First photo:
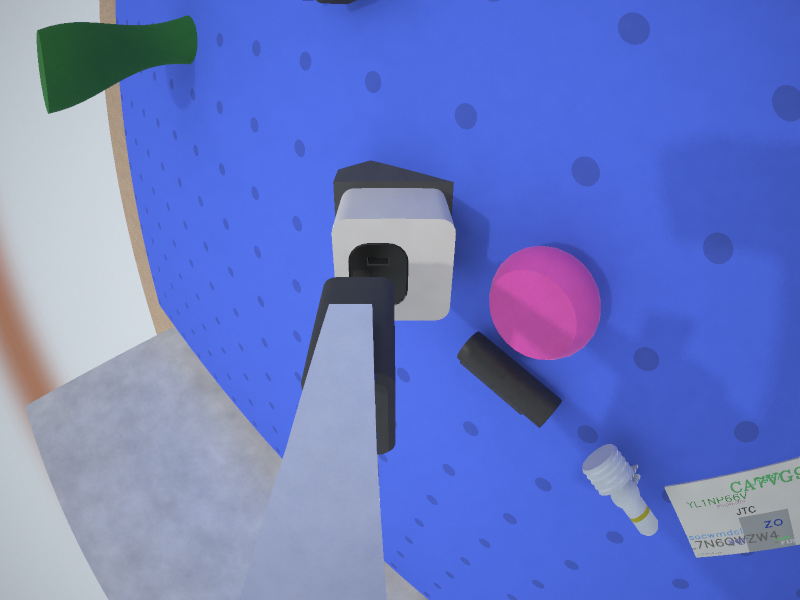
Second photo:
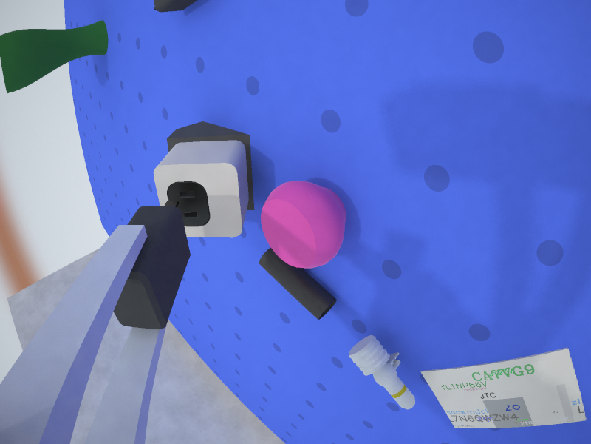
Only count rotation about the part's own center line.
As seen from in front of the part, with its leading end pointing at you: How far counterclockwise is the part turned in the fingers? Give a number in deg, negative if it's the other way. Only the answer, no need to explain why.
0

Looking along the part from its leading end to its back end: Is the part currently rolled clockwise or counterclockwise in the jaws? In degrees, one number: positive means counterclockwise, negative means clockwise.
0
